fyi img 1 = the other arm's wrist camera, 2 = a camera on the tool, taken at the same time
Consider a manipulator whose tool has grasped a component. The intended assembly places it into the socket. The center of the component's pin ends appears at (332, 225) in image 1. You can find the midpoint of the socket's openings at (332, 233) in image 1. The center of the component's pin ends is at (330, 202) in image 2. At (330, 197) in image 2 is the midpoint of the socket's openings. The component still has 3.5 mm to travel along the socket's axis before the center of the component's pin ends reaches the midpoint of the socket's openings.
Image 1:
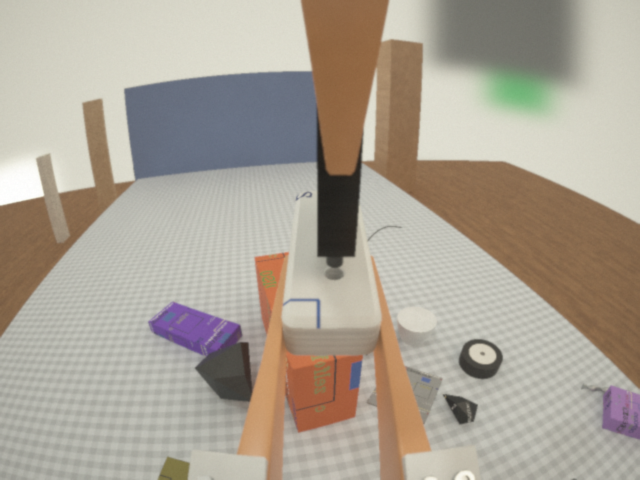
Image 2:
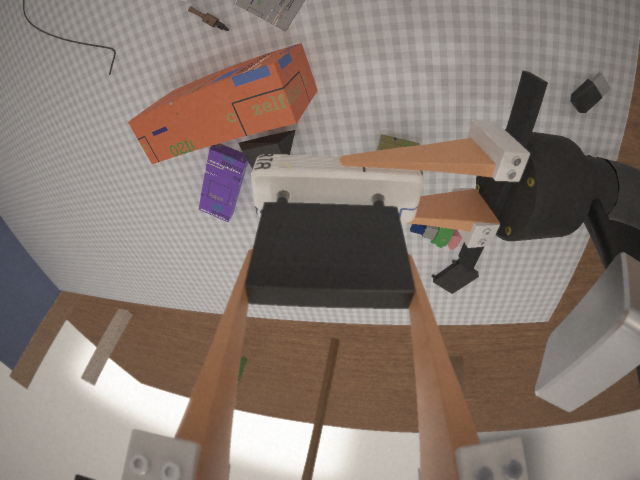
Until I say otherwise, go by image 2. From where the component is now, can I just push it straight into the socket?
Yes. It's lined up and straight, so slide it straight in.

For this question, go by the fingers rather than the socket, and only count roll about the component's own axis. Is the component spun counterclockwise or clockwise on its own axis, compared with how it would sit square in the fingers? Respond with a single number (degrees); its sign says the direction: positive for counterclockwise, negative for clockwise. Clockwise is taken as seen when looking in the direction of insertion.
0
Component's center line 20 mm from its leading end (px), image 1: (333, 176)
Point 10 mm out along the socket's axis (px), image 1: (332, 210)
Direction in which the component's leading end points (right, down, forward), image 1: [0.00, 0.81, 0.58]
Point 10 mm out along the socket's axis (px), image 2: (330, 210)
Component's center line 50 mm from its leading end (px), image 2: (330, 289)
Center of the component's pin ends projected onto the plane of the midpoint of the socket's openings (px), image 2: (330, 197)
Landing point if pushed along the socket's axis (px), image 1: (332, 233)

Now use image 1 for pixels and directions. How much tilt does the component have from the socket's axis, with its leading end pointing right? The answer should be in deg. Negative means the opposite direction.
0
